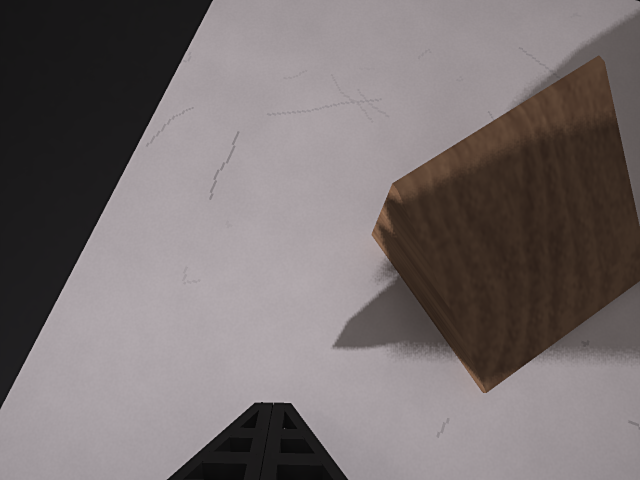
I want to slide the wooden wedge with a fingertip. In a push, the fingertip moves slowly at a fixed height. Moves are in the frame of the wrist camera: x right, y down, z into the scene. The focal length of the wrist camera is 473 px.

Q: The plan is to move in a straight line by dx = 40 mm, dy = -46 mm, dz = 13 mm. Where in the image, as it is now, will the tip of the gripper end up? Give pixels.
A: [427, 224]

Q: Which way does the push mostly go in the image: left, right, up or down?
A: up

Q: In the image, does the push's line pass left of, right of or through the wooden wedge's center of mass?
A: Left of it

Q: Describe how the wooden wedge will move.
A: It slides, and turns clockwise by about 5° (seen from above).
